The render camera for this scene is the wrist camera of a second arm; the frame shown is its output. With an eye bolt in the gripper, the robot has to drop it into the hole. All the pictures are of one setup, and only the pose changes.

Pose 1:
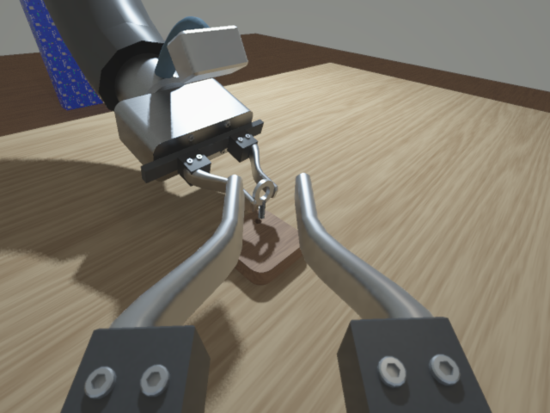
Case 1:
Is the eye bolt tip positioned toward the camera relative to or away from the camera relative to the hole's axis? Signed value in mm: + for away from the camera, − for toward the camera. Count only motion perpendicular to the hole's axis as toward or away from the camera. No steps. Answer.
-2.6
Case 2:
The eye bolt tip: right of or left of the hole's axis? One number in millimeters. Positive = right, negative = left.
+2.5
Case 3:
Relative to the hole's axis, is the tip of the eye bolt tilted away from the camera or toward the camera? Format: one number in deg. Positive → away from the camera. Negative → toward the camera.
-1.8
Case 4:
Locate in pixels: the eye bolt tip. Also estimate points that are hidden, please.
[261, 217]

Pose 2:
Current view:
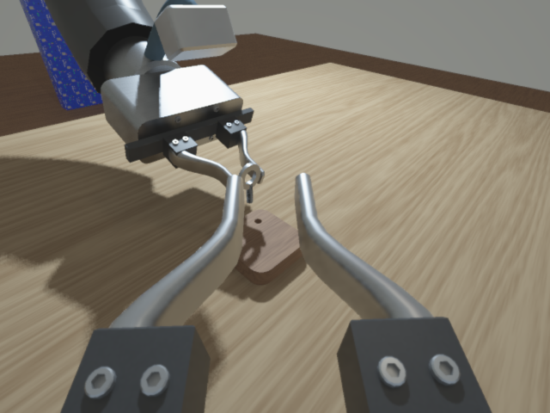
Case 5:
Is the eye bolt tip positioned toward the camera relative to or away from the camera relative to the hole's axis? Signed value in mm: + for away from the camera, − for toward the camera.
+3.6
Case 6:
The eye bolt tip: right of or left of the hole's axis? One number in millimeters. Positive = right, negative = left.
-6.6
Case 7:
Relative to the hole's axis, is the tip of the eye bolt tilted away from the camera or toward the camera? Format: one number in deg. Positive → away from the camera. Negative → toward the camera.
+1.5
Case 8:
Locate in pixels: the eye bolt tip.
[249, 201]

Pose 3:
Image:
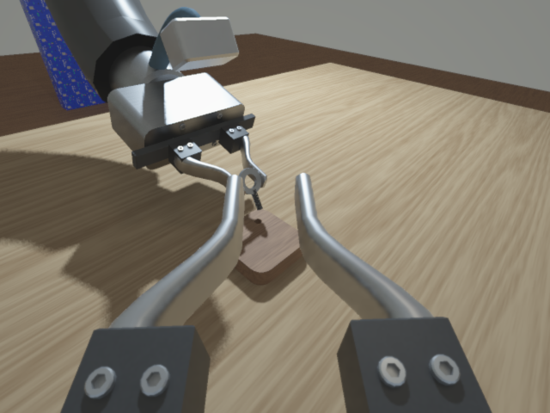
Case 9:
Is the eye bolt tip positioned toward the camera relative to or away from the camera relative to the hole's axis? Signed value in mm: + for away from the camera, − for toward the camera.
+0.8
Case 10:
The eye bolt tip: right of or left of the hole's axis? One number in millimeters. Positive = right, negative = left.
+1.3
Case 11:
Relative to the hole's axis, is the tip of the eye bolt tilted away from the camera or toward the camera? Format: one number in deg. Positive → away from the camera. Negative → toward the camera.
-20.1
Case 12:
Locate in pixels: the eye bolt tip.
[260, 209]

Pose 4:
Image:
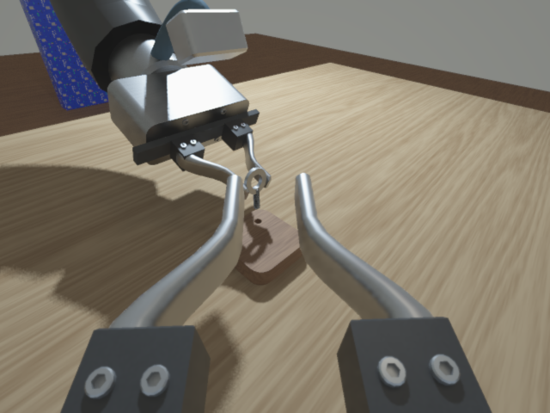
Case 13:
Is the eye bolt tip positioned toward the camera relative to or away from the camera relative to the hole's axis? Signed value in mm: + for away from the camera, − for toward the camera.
+1.3
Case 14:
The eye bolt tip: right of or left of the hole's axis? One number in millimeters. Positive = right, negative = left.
-1.0
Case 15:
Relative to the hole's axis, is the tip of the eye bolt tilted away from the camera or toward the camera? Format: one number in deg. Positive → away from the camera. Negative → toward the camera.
-4.2
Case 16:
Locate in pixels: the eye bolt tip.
[257, 207]

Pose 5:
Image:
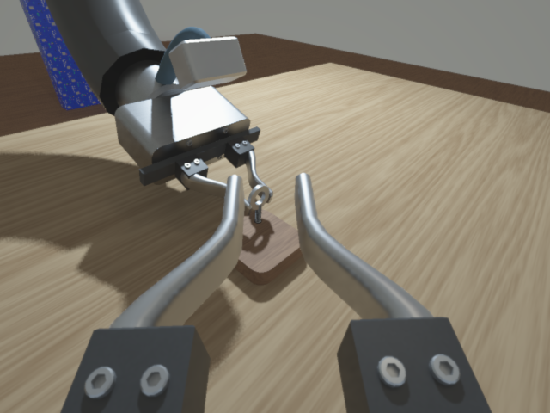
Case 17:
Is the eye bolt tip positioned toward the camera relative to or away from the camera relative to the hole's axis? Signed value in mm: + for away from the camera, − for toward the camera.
0.0
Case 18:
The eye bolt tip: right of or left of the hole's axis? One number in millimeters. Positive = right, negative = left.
0.0
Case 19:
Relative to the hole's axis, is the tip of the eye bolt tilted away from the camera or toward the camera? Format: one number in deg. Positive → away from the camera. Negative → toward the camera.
0.0
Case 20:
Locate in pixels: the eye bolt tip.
[258, 221]

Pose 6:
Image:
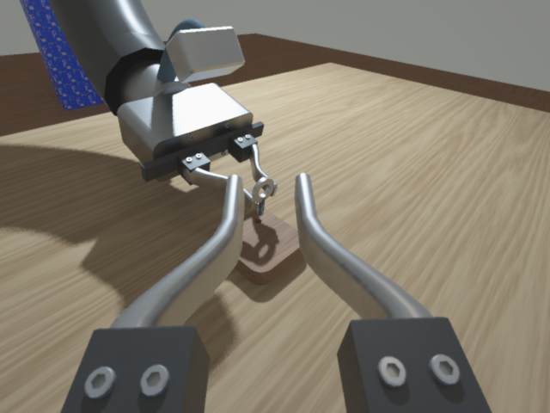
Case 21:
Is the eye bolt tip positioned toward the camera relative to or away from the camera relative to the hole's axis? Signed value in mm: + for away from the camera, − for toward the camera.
-1.2
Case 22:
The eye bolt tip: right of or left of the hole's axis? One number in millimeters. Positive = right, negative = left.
+1.3
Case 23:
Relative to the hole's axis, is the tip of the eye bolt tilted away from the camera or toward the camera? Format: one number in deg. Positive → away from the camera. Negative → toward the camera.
+1.8
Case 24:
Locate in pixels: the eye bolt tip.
[260, 214]
